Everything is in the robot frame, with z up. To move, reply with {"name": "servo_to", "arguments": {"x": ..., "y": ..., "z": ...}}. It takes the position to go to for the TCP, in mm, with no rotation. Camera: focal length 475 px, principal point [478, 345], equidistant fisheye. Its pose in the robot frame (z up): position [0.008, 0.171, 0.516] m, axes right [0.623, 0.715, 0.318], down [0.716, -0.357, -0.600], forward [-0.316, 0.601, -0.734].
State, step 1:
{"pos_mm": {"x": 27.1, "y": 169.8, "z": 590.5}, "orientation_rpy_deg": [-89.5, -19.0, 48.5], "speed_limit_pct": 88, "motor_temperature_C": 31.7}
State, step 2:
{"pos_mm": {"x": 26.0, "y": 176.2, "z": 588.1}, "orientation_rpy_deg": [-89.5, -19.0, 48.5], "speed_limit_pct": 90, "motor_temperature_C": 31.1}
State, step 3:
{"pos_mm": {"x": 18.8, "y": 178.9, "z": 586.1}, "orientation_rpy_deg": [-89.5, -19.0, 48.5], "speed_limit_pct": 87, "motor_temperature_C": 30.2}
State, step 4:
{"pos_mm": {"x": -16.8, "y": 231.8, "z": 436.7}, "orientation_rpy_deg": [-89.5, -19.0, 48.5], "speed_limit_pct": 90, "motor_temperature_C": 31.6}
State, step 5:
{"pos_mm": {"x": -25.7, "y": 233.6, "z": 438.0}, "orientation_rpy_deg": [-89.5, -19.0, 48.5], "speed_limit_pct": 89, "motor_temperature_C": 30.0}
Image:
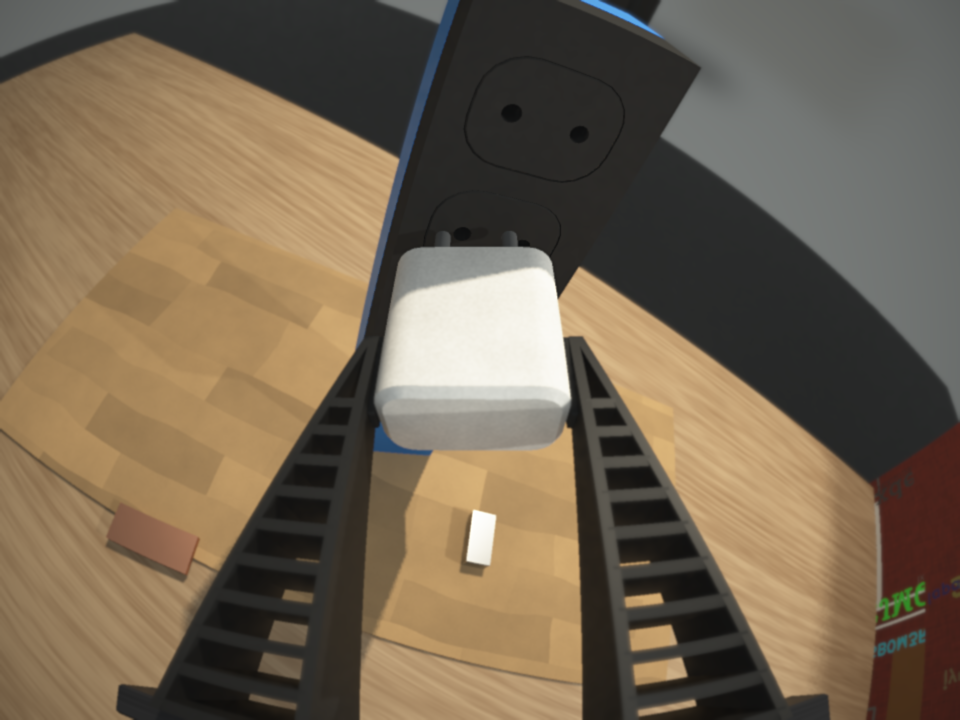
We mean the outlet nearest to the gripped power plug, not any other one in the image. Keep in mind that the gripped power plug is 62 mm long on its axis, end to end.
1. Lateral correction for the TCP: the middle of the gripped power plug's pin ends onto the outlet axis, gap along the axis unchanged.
{"name": "servo_to", "arguments": {"x": -22.1, "y": 238.7, "z": 435.6}}

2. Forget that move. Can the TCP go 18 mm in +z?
{"name": "servo_to", "arguments": {"x": -25.7, "y": 233.6, "z": 456.0}}

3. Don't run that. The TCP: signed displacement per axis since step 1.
{"x": -52.8, "y": 63.8, "z": -152.5}
